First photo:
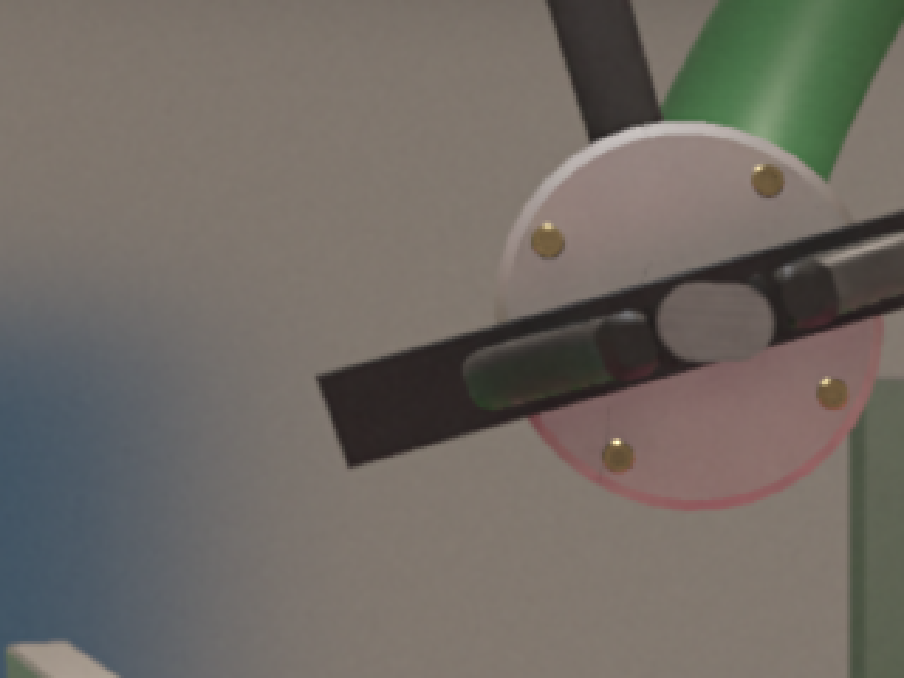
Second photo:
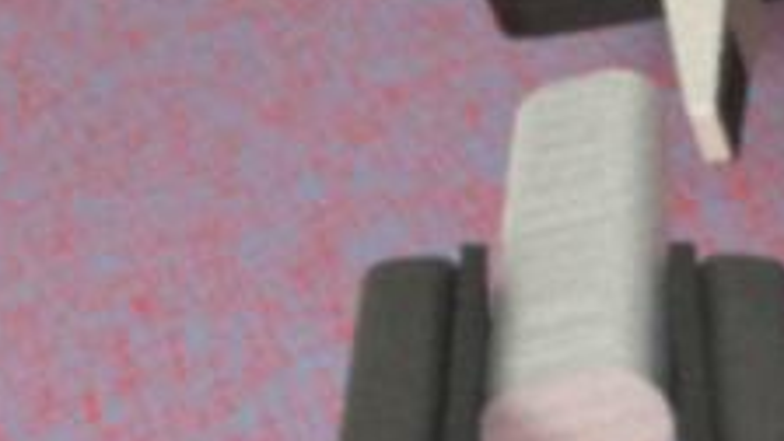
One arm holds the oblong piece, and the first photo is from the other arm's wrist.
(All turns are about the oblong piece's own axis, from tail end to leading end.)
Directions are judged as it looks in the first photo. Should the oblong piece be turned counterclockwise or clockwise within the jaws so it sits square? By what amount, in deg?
17 deg counterclockwise
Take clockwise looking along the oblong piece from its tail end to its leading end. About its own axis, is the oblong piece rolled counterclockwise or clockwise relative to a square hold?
Counterclockwise
